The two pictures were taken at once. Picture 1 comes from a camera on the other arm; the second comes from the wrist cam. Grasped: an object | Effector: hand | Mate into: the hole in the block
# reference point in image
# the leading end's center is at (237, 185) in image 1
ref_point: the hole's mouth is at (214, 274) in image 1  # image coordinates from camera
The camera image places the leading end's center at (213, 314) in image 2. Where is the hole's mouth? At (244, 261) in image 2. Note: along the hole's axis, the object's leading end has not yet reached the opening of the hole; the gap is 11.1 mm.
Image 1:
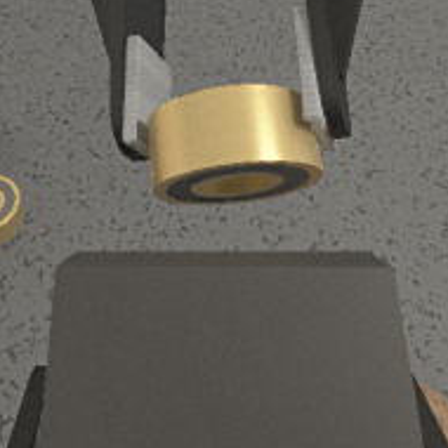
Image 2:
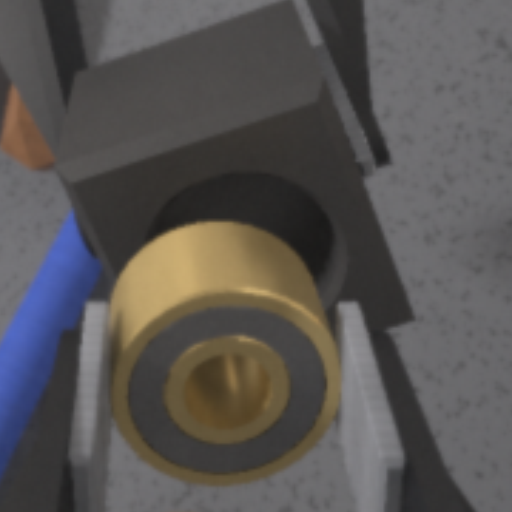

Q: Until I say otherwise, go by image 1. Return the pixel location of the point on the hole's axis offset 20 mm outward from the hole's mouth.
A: (209, 133)
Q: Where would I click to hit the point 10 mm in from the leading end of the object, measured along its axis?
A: (228, 117)
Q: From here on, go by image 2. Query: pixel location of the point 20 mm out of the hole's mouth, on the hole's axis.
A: (263, 400)
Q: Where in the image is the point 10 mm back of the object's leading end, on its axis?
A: (226, 388)
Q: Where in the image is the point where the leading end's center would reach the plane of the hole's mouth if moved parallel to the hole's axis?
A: (208, 245)
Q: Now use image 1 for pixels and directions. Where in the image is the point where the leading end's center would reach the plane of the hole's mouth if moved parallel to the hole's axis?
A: (241, 270)
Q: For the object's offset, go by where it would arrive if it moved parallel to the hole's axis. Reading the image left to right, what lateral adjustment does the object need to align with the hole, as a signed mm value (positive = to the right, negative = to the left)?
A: -3.7 mm
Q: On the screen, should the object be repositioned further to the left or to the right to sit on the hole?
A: It should be repositioned further to the left.
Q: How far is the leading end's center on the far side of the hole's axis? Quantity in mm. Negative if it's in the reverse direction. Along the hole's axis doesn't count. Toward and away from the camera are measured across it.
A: -3.6
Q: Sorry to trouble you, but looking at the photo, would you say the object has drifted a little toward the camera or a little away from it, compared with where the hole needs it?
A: toward
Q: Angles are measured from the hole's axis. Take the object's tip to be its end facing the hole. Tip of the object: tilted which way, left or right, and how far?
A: 5° to the right
